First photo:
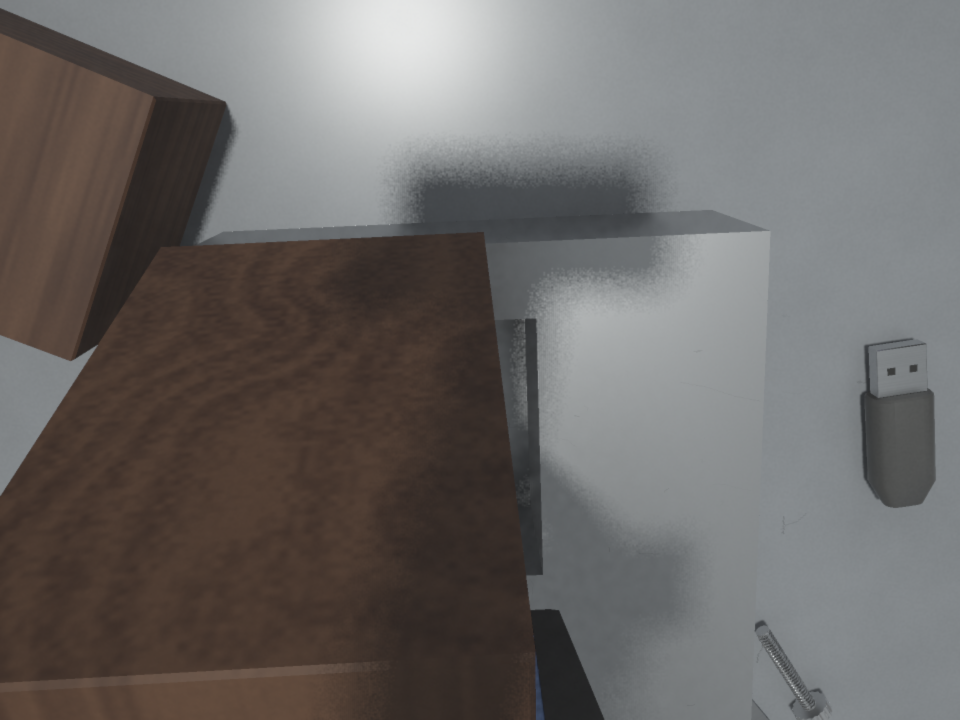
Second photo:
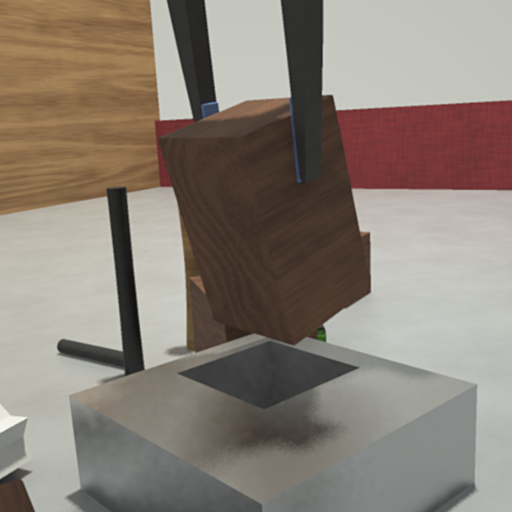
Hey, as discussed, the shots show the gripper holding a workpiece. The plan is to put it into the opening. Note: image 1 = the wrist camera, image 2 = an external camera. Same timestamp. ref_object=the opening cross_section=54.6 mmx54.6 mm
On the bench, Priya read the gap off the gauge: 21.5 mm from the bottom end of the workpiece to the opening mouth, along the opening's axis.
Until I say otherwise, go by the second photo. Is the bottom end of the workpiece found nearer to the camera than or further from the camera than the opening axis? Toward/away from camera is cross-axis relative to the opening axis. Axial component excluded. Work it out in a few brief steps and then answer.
The second photo: tip at (291, 305), opening at (267, 370)
The first photo: tip at (340, 375), opening at (403, 458)
Let g be the gap along the axis, d the offset away from the second photo's camera, and s the offset to the right in the second photo
s ≈ 11.7 mm
In the second photo it looks 27.9 mm out along the axis: 0.93 g + 0.36 d - 0.01 s = 27.9
In the first photo it looks -12.7 mm across the axis (right is positive): -0.85 d + 0.52 s = -12.7
Solving: g = 21.6 mm, d = 22.1 mm
So: Further
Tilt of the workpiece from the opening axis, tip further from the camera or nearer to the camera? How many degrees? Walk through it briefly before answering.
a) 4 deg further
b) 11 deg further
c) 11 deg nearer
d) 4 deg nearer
If it were straight, the workpiece would be seen about 74° from end-on
It's seen about 63° from end-on
Its back end leans 74 - 63 = 11° nearer to the camera, so its tip points further from the camera
So: b
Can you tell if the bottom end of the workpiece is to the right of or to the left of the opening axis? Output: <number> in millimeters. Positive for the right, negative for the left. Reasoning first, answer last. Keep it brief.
Tip at (291, 305), opening at (267, 370)
Gap along the axis ≈ 21.5 mm
Pushed straight in, it lands at (293, 351)
Its miss has a component of 26.9 px to the right
Scale that way ≈ 2.3 px/mm
Offset = 26.9 / 2.3 = 11.7 mm
So: 11.7
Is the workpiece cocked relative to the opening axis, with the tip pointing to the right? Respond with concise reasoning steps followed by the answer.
Tip at (291, 305)
50 mm back along its center line: (265, 200)
If it were straight, that would be at (287, 192)
The difference has a component of 22.5 px to the left
At about 2.39 px/mm, that's 22.5 / 2.39 = 9.4 mm
Its back end leans asin(9.4 / 50) = 11° that way, so its tip points to the right
So: Yes
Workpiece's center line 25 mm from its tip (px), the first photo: (326, 463)
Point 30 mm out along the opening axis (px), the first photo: (393, 522)
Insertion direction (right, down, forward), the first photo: [-0.02, -0.26, 0.97]
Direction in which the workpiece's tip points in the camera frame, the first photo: [-0.04, -0.50, 0.86]
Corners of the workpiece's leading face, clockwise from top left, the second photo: (214, 322), (289, 272), (371, 288), (294, 346)
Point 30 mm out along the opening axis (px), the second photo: (264, 301)
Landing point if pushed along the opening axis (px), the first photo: (354, 345)
